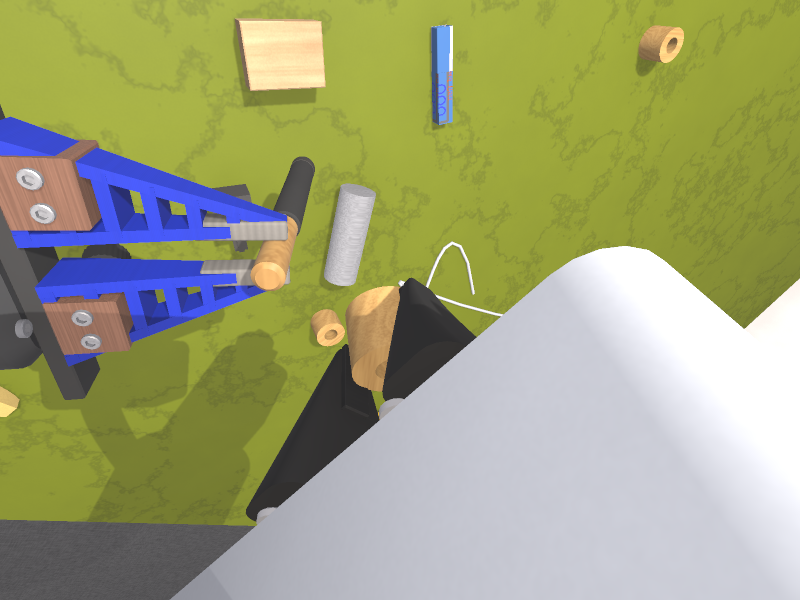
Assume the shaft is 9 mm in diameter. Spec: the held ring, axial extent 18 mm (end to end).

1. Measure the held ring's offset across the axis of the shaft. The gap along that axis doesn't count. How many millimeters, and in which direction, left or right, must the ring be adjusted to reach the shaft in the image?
31.3 mm, left

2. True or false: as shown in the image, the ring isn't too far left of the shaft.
True

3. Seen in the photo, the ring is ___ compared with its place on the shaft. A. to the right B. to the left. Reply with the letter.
A

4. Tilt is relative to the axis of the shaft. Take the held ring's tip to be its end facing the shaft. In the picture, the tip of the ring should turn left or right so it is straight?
right

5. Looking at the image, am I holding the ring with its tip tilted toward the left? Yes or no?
Yes

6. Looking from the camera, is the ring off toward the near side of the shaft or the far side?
Far side

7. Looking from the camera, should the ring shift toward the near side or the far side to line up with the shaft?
Near side

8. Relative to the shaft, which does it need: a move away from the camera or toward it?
toward

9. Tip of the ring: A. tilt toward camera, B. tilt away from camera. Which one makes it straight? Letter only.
B

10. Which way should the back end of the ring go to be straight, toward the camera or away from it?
Toward the camera, by 15°.

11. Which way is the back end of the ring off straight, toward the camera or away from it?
Away from the camera, by 15°.
